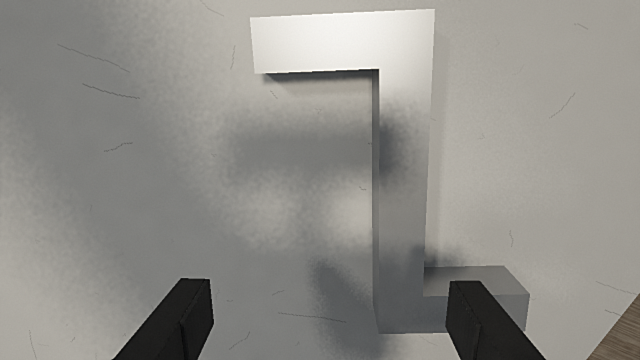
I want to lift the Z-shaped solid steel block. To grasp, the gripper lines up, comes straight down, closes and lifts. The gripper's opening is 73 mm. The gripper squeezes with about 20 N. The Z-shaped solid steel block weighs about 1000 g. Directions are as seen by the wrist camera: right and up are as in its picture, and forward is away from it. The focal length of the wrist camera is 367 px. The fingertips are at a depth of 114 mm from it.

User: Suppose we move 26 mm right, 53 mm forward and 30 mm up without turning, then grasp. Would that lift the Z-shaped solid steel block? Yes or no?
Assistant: Yes
